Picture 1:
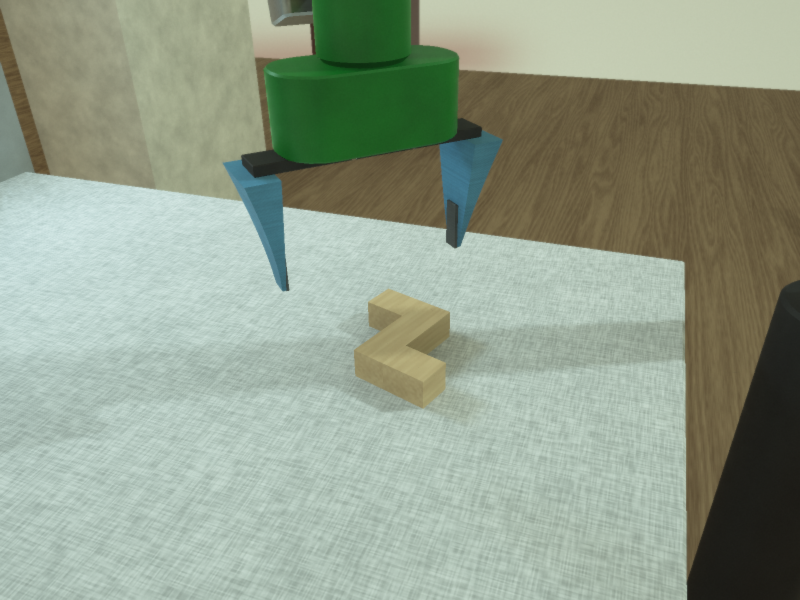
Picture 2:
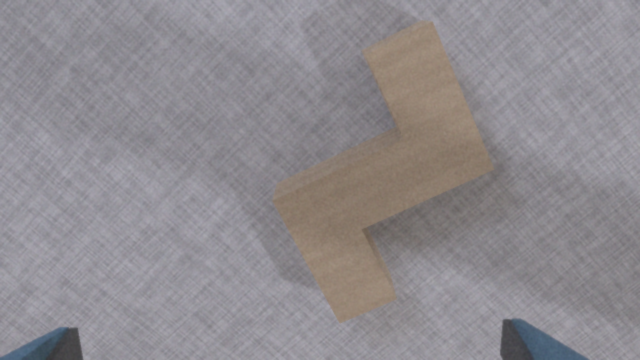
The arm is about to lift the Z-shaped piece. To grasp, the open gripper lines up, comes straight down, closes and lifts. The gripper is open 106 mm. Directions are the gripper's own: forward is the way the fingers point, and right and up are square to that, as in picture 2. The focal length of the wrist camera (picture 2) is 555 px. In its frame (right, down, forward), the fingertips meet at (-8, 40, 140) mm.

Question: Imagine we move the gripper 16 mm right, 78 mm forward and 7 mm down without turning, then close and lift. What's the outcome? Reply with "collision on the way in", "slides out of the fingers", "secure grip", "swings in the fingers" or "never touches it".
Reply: secure grip

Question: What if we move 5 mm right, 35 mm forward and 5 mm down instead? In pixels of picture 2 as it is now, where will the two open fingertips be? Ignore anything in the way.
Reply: (144, 293) and (480, 286)

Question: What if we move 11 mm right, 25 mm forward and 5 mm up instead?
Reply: (152, 279) and (513, 272)

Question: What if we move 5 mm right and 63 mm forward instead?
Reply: (167, 241) and (461, 235)

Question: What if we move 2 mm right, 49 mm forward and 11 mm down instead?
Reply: (152, 289) and (460, 283)

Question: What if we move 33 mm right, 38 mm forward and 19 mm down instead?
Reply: (238, 326) and (562, 320)

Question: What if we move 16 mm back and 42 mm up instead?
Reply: (18, 210) and (539, 199)
